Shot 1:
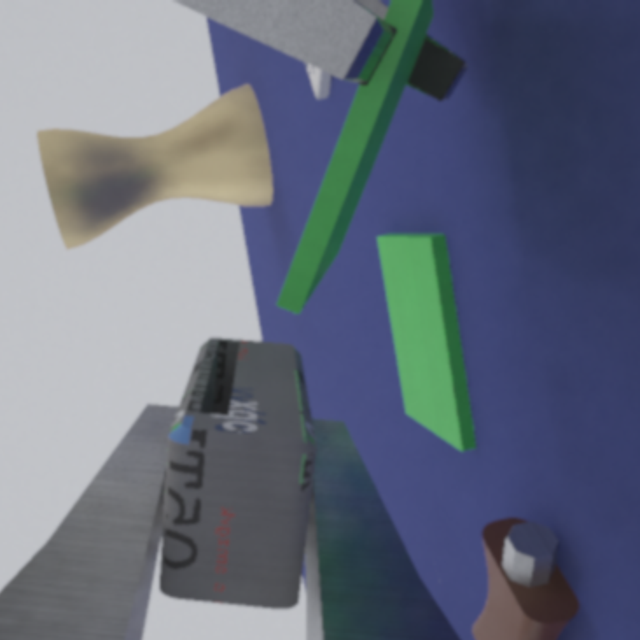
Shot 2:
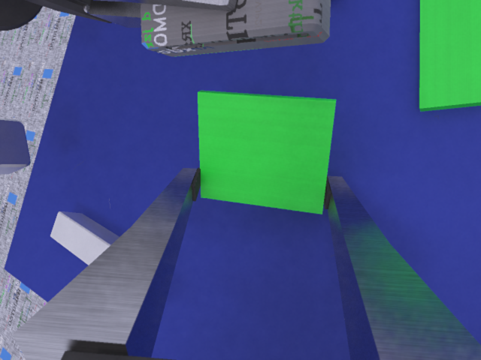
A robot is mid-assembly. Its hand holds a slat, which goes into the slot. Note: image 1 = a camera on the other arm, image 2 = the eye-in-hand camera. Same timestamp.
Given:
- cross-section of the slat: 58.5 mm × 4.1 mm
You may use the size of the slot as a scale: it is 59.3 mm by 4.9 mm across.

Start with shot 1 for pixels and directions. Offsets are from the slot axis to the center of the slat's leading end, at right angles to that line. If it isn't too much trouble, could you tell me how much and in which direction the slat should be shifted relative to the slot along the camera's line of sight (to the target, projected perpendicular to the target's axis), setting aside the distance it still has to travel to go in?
8 mm toward the camera
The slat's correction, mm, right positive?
-16 mm
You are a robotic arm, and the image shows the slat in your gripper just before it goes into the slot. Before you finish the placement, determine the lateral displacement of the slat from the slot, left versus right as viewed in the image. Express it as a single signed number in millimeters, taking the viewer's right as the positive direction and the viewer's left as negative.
+16 mm
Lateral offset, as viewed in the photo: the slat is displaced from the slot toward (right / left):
Right
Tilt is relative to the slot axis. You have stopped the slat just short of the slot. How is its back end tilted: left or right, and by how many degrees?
Right, 15°
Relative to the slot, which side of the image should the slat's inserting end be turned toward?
Right
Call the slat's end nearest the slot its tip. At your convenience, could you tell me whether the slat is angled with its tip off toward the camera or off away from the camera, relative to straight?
Away
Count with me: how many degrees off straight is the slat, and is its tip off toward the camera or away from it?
7 degrees, away from the camera.
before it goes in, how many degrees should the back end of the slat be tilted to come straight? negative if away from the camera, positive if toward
-7°
